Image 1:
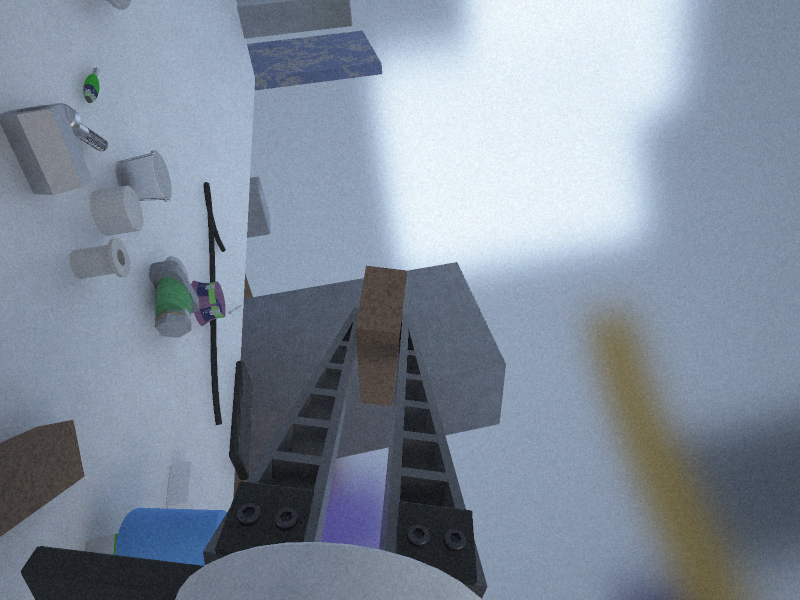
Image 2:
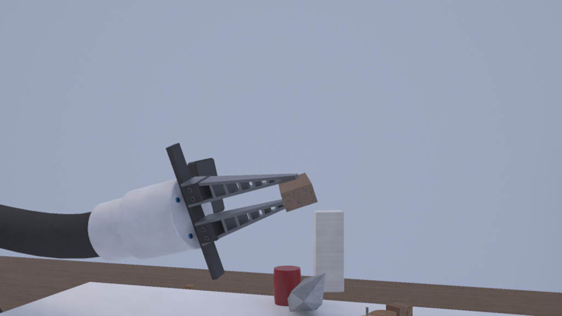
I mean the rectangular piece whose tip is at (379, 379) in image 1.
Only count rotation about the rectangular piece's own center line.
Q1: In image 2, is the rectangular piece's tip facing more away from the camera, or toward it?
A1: Toward
